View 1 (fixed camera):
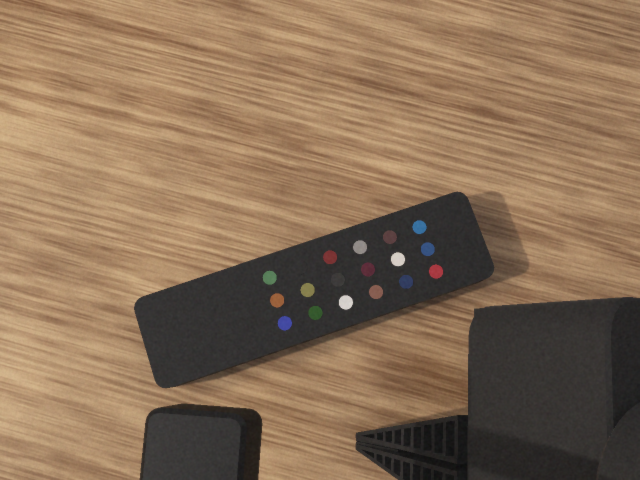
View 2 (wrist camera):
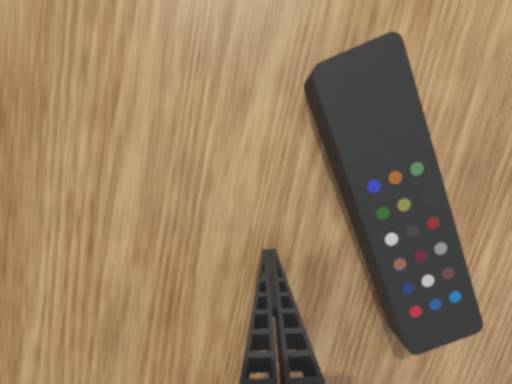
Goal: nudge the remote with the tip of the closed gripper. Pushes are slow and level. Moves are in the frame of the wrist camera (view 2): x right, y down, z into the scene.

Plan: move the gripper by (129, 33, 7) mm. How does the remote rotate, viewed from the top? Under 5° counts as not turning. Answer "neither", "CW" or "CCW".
CCW

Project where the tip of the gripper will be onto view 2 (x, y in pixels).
(468, 302)

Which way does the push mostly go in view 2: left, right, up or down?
right

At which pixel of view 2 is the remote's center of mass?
(394, 207)

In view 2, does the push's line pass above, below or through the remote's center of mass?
Below it
